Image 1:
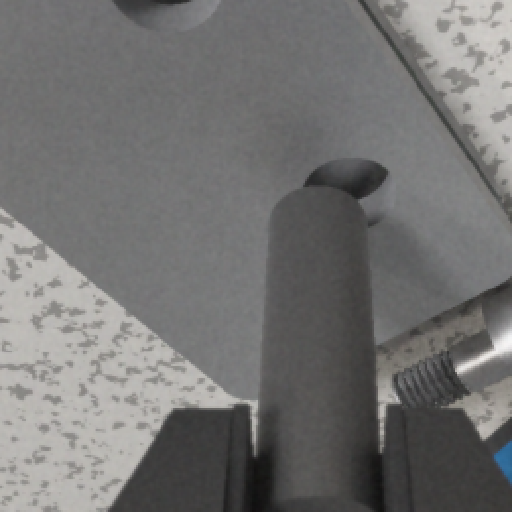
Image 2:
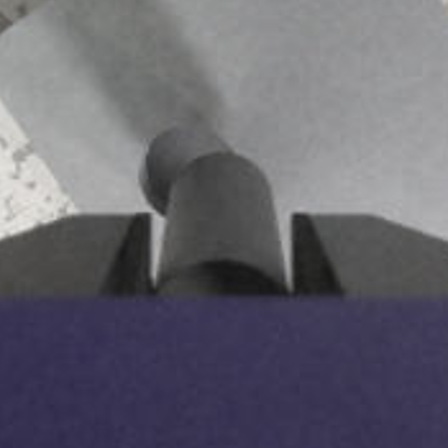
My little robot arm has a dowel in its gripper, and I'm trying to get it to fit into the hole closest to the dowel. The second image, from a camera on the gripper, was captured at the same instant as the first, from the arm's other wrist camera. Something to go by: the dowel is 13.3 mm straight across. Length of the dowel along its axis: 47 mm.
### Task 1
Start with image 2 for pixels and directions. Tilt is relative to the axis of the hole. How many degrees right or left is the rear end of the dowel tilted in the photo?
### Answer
4.3° right.
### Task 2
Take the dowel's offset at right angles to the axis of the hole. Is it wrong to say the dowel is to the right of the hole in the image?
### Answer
No
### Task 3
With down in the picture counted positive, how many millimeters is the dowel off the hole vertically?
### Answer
2 mm
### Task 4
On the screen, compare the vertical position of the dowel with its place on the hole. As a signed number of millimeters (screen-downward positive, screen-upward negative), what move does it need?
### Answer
-2 mm
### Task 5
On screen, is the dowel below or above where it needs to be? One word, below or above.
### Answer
below
